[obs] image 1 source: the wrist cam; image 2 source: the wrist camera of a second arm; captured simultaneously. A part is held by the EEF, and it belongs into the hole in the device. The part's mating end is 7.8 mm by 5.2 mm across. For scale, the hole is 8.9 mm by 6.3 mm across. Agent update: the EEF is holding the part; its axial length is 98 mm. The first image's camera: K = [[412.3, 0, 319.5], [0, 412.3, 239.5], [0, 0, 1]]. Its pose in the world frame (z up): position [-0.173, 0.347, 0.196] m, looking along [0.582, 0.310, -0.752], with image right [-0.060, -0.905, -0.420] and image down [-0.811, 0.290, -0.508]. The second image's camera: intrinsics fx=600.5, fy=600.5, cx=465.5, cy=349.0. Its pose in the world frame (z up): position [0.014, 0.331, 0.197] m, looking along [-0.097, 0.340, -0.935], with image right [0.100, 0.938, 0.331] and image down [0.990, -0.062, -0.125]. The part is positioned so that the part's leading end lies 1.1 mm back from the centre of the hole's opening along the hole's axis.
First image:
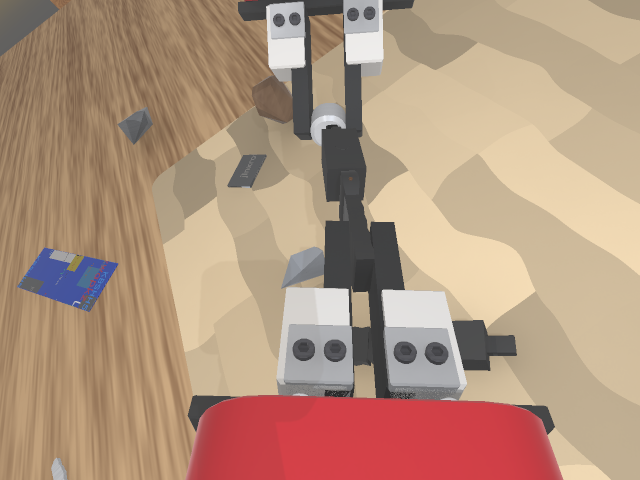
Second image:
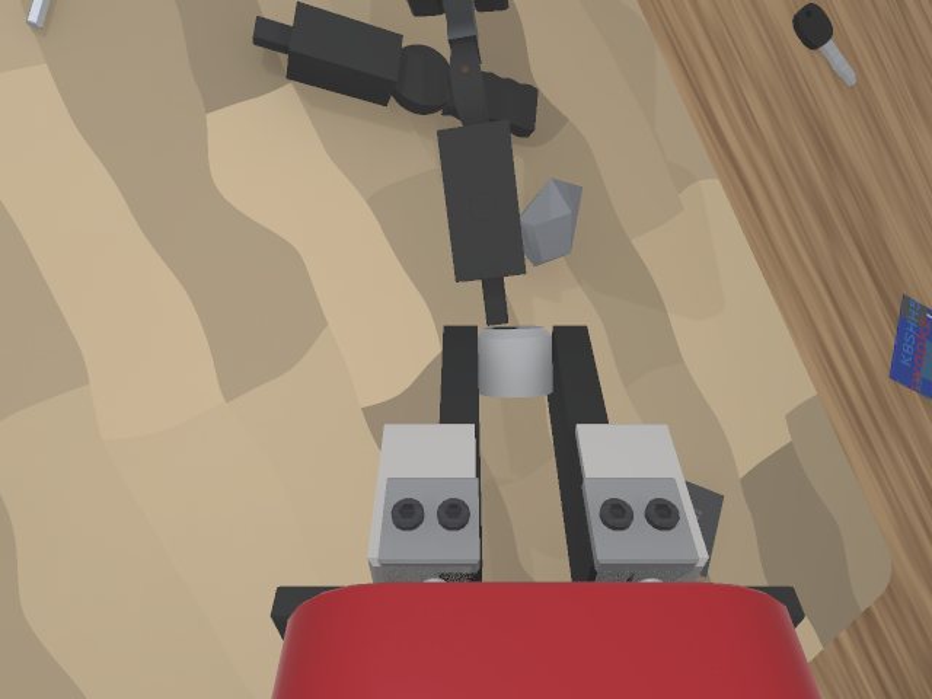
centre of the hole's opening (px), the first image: x=332, y=132
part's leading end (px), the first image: x=335, y=133
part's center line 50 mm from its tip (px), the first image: x=347, y=191
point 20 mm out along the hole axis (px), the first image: x=332, y=153
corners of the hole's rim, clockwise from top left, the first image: x=325, y=125, x=337, y=124, x=339, y=139, x=327, y=140
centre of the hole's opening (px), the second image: x=505, y=327
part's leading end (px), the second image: x=498, y=323
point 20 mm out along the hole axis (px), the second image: x=503, y=246
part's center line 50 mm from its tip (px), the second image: x=473, y=116
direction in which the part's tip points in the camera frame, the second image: [0.12, 0.99, 0.10]
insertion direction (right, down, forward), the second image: [0.03, 0.99, 0.10]
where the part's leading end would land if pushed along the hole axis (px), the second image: x=498, y=328
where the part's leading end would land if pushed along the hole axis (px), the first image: x=335, y=132

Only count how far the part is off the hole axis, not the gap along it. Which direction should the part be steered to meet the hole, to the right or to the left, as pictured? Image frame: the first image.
It should be steered to the left.

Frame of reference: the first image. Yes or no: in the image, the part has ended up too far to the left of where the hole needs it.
No

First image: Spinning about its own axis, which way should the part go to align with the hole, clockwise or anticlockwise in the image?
It should go anticlockwise.

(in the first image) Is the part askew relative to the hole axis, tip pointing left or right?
left

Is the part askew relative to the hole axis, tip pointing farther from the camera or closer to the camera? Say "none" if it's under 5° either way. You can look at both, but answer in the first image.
none

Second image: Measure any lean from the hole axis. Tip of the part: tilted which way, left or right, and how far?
5° to the right

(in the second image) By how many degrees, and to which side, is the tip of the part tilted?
5° to the right
